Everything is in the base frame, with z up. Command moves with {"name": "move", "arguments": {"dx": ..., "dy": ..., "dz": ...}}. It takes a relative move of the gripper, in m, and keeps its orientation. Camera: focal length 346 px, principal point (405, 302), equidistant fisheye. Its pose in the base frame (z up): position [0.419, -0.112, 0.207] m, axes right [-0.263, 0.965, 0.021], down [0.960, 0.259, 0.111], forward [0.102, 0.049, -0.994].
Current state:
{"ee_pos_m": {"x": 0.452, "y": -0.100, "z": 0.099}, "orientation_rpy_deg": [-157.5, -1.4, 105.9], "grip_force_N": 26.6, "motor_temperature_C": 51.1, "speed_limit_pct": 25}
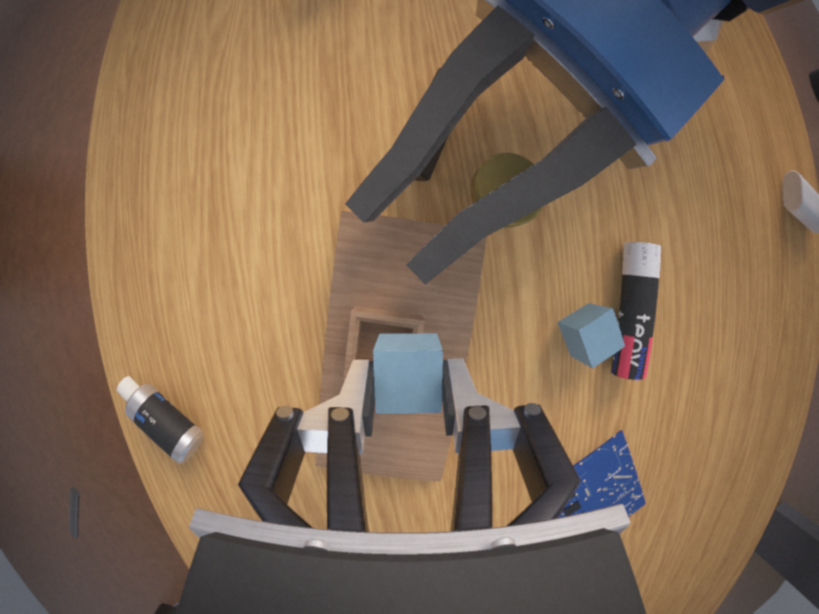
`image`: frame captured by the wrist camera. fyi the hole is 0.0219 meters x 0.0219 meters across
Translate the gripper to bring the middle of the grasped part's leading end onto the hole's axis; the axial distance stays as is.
{"name": "move", "arguments": {"dx": 0.002, "dy": -0.010, "dz": 0.000}}
